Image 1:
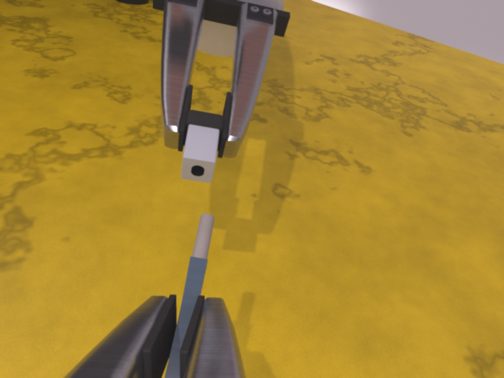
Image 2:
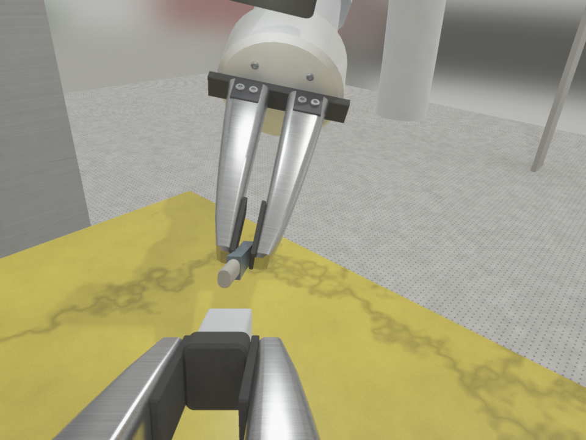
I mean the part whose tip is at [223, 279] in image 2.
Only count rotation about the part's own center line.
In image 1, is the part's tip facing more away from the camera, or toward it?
Away

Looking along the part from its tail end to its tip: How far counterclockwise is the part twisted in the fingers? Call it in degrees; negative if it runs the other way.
-8

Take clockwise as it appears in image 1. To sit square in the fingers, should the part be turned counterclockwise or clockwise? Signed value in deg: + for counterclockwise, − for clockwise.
8

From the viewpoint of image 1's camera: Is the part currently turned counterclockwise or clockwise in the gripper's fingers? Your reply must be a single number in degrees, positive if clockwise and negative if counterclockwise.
8
